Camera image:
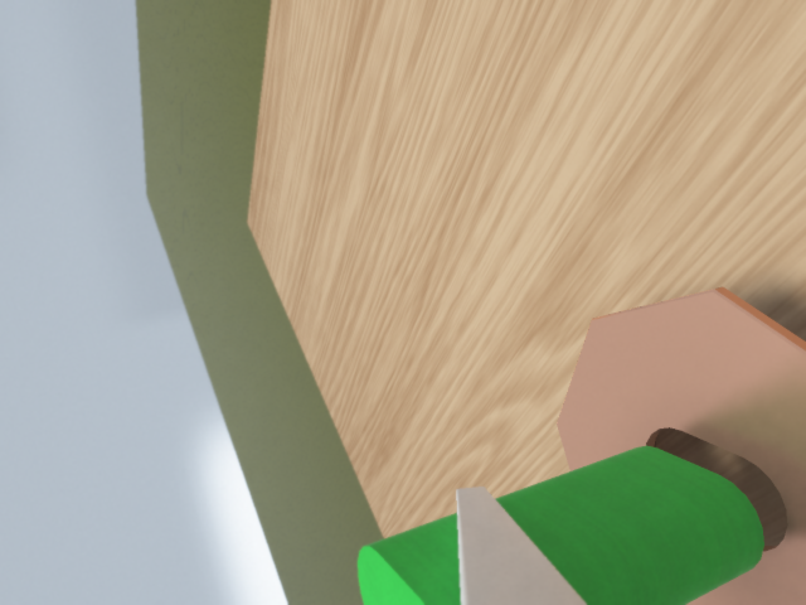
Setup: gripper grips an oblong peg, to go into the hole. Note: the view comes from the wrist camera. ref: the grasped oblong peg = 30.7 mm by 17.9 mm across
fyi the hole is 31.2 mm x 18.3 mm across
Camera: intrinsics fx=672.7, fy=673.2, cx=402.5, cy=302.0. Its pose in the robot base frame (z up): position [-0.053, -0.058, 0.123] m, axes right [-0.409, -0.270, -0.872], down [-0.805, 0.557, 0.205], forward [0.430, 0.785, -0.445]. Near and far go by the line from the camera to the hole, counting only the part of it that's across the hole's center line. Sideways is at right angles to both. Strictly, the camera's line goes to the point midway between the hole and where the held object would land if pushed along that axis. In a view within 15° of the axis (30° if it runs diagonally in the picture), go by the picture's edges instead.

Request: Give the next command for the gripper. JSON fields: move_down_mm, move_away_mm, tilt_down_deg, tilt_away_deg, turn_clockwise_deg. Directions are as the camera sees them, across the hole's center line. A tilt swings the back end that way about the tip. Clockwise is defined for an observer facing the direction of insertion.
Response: {"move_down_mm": -1.3, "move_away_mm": 0.9, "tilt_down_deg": 2, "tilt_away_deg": 1, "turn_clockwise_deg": 3}
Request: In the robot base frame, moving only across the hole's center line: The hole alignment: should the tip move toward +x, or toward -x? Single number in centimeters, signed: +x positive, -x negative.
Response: 0.13
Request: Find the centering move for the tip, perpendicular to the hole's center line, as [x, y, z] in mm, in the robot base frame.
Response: [1.3, 0.8, 0.0]
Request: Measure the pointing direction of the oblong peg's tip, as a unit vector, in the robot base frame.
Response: [-0.03, 0.02, -1.00]
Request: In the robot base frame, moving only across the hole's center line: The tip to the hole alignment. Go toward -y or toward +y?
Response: +y
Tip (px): [686, 505]
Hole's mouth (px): [708, 486]
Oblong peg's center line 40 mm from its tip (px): [511, 581]
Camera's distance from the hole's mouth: 14.6 cm
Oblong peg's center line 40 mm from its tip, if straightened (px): [512, 591]
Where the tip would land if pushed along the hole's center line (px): [715, 491]
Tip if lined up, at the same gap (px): [679, 500]
